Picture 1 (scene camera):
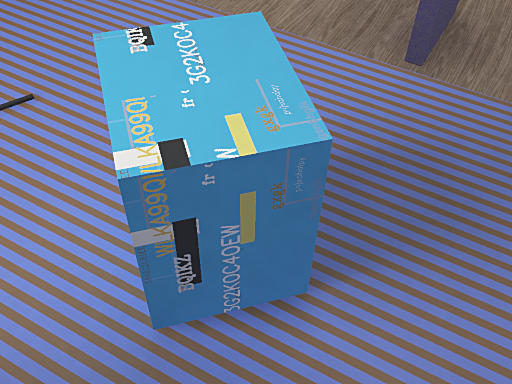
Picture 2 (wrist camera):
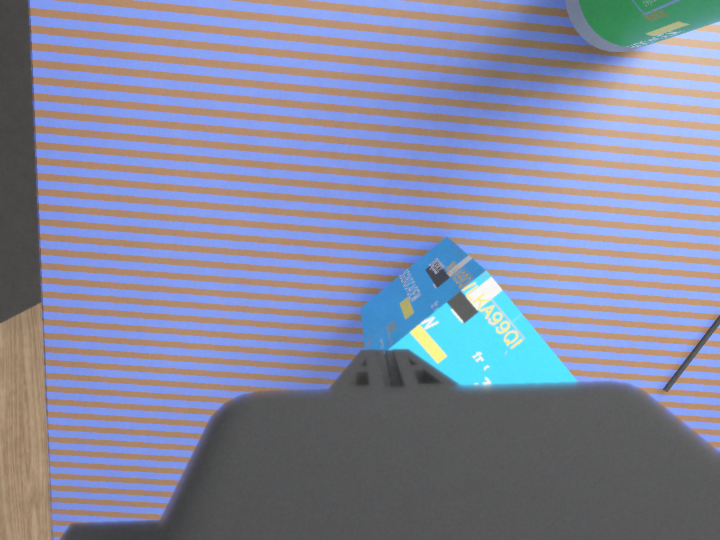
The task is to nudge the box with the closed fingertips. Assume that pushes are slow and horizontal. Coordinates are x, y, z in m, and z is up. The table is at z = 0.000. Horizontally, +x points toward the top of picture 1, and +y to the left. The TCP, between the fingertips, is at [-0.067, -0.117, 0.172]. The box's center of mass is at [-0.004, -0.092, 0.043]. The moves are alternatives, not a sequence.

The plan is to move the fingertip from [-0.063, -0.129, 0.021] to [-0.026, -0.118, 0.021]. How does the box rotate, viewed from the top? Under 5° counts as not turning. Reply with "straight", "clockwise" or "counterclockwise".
counterclockwise

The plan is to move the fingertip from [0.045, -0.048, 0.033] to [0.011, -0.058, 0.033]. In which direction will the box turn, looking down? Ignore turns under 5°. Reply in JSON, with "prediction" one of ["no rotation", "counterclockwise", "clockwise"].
{"prediction": "counterclockwise"}
